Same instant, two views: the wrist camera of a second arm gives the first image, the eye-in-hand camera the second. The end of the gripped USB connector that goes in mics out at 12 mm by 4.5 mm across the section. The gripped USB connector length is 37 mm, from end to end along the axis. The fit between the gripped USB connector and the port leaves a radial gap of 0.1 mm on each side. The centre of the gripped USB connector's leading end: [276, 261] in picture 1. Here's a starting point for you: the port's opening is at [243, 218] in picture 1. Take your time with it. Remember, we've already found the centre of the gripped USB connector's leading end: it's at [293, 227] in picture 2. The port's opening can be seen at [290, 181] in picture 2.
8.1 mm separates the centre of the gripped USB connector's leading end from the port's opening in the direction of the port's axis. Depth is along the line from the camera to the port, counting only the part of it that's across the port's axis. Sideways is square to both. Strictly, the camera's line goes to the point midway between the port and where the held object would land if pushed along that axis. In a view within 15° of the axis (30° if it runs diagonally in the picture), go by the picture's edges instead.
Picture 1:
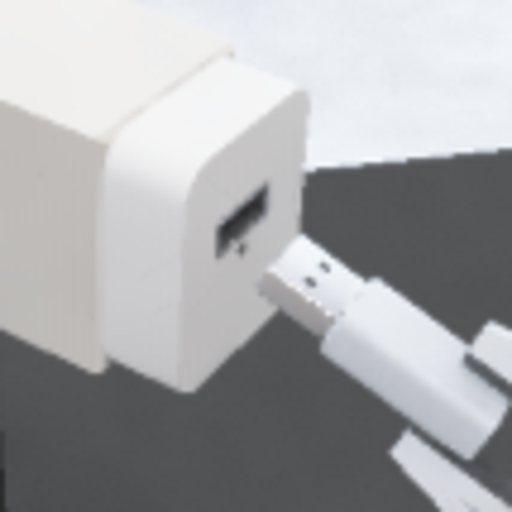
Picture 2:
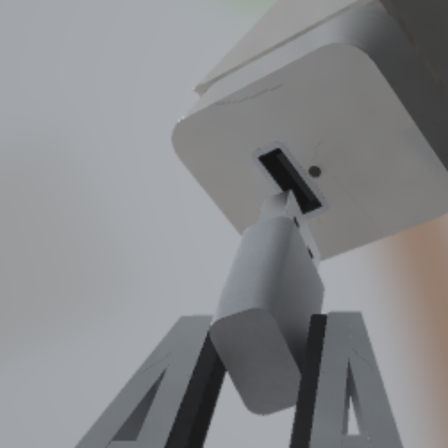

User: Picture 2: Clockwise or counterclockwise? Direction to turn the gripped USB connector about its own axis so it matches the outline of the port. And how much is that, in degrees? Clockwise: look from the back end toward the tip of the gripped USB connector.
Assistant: counterclockwise, 11°
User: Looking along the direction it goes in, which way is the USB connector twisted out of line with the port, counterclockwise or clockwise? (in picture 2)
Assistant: It's twisted 11° clockwise out of line.
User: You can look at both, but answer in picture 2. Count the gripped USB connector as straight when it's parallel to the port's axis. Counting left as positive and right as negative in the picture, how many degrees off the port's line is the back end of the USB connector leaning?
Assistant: -7°
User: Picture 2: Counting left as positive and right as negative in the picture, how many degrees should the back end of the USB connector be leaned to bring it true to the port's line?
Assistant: 7°
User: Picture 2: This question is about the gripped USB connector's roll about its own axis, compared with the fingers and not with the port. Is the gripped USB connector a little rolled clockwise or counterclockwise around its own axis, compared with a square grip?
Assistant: counterclockwise
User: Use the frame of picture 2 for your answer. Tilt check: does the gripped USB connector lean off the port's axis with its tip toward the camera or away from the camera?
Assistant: away
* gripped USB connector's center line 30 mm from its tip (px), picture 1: [451, 391]
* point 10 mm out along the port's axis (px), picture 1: [303, 244]
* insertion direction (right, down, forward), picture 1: [-0.85, -0.38, 0.36]
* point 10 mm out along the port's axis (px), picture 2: [266, 218]
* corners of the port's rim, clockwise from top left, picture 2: [257, 157], [279, 146], [323, 206], [301, 215]
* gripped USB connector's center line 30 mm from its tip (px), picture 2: [267, 329]
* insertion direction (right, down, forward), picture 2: [0.26, -0.54, 0.80]
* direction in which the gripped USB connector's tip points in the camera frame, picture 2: [-0.02, -0.35, 0.94]
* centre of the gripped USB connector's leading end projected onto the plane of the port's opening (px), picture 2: [311, 197]
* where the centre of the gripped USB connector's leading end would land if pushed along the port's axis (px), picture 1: [227, 240]
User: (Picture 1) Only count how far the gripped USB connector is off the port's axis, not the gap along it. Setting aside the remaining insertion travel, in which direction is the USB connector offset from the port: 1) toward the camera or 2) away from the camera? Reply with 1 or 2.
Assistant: 1
